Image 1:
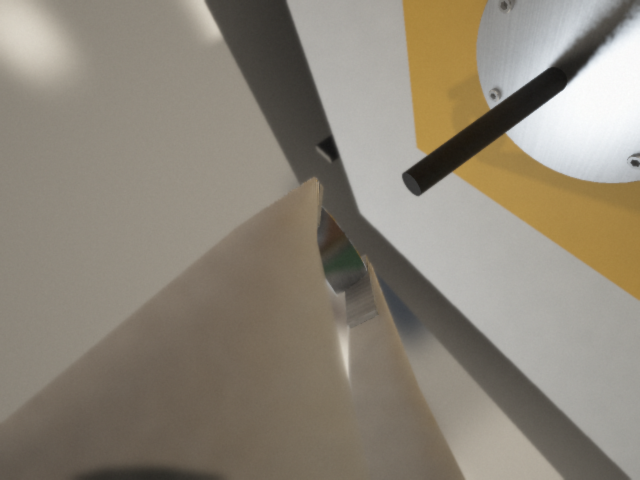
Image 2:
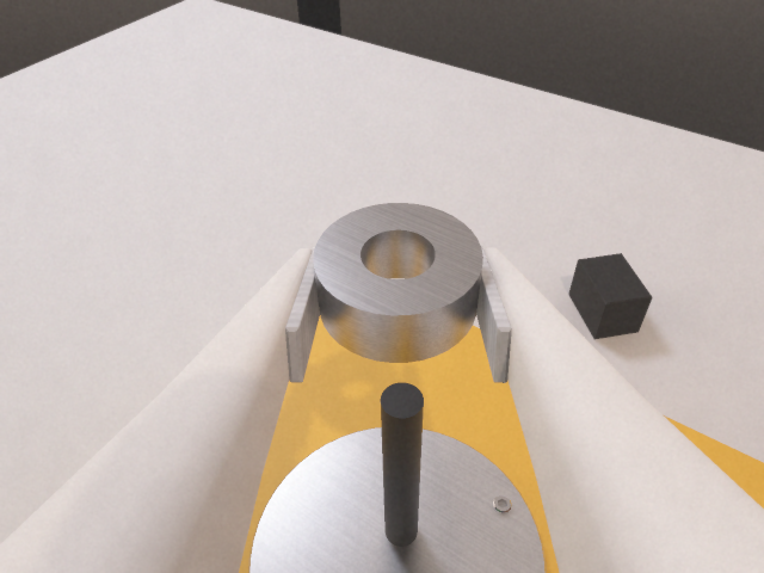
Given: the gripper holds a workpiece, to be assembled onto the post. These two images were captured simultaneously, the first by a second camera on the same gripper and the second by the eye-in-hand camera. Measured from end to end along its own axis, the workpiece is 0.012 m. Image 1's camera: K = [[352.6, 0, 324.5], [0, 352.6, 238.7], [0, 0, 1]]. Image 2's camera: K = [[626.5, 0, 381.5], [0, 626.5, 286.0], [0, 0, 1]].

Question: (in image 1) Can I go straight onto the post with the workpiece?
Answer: Yes. It's lined up and straight, so push it straight on.
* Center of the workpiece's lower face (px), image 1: (340, 238)
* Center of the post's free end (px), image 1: (411, 184)
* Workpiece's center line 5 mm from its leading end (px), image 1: (327, 246)
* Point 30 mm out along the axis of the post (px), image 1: (339, 237)
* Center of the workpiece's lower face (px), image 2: (397, 302)
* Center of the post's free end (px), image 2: (402, 399)
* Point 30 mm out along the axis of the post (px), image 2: (402, 304)
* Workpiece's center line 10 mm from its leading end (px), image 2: (397, 262)
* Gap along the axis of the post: 29.7 mm
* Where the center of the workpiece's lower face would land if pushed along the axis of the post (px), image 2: (398, 396)
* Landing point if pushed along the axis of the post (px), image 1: (410, 186)
